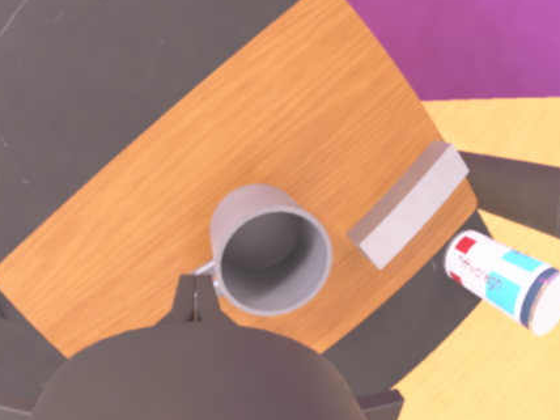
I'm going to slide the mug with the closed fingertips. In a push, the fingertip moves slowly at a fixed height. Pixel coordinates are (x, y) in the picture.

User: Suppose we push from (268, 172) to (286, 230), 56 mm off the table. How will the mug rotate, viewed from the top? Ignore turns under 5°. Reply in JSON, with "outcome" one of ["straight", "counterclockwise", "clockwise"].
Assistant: {"outcome": "clockwise"}

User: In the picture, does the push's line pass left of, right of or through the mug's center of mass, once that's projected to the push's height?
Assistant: Right of it

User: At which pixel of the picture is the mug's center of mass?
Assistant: (256, 246)
